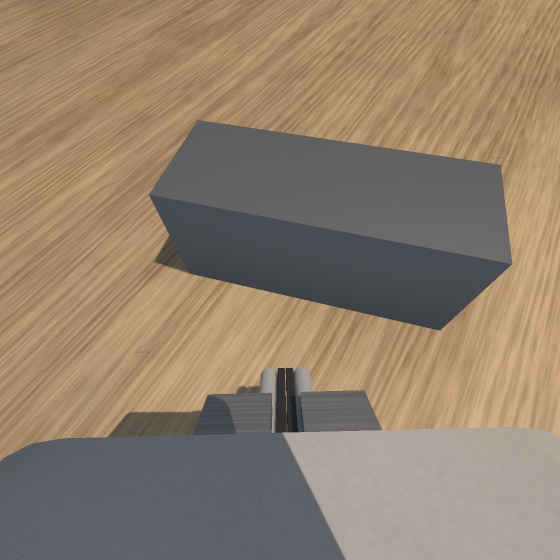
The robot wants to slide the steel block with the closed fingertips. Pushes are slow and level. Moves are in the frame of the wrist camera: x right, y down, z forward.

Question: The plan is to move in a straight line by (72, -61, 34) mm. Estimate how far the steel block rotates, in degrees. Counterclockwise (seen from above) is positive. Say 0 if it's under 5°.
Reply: 29
